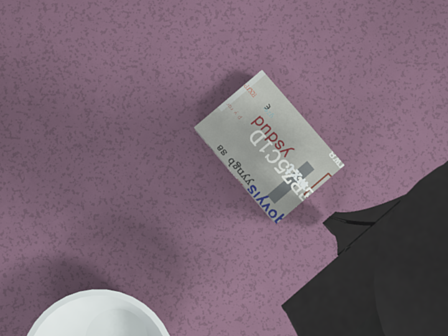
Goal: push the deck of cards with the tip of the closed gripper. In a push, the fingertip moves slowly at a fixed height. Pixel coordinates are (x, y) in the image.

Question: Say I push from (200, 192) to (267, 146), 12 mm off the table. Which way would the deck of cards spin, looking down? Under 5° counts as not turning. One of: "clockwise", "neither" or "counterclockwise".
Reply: neither

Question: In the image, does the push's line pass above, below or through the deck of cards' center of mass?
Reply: Through it

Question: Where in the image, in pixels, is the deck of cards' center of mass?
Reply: (267, 147)
